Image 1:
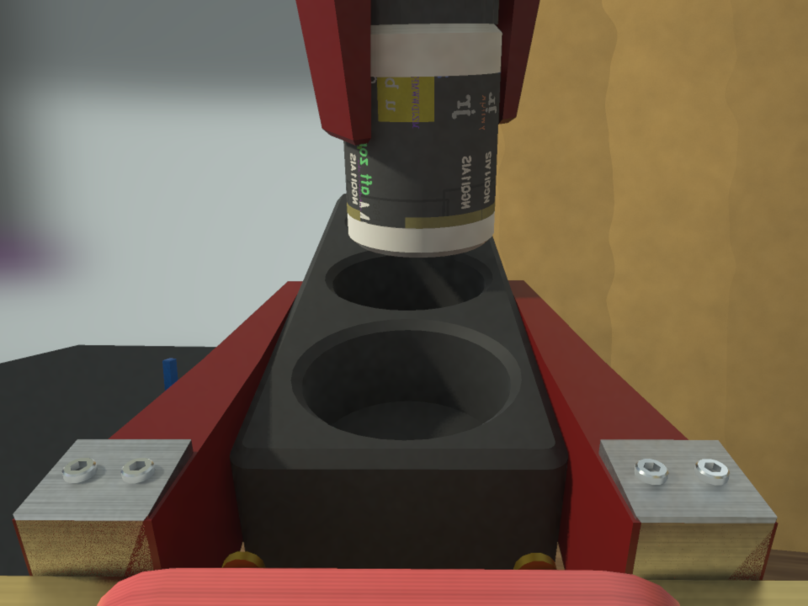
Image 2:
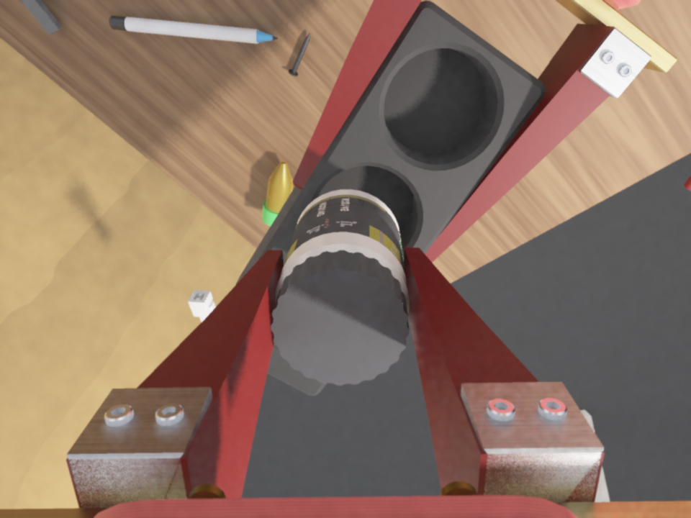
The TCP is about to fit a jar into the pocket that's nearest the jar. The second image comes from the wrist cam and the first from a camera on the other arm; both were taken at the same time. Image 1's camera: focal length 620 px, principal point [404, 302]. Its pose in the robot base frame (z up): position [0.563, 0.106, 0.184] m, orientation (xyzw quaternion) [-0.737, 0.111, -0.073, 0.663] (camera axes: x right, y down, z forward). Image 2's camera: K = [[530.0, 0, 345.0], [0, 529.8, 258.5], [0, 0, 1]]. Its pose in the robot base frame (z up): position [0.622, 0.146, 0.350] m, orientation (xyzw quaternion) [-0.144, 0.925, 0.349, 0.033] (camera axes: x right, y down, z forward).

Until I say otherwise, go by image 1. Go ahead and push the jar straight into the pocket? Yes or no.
No. Tilt the jar's rear end 2 deg nearer to the camera, pivoting on its leading end. Move the jar 4 mm to the left and 8 mm nearer to the camera. Then guide it straight in.
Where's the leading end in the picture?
[421, 236]
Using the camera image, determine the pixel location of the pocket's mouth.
[408, 274]
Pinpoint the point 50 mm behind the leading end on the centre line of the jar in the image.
[419, 51]
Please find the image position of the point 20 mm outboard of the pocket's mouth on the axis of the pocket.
[408, 206]
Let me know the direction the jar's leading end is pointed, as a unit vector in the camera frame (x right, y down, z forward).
[0.02, 0.92, 0.39]
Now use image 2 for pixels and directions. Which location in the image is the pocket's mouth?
[365, 218]
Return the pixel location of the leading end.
[347, 237]
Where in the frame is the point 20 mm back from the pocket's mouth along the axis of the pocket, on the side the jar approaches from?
[366, 235]
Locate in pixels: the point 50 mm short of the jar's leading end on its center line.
[342, 298]
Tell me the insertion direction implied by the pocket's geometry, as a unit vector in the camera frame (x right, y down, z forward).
[0.02, -0.40, 0.92]
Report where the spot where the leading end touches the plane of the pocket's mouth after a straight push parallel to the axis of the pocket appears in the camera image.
[347, 230]
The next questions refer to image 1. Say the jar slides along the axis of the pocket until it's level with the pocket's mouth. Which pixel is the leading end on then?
[421, 263]
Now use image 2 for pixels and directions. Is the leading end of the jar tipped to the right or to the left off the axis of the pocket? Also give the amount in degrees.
Right, 1 deg
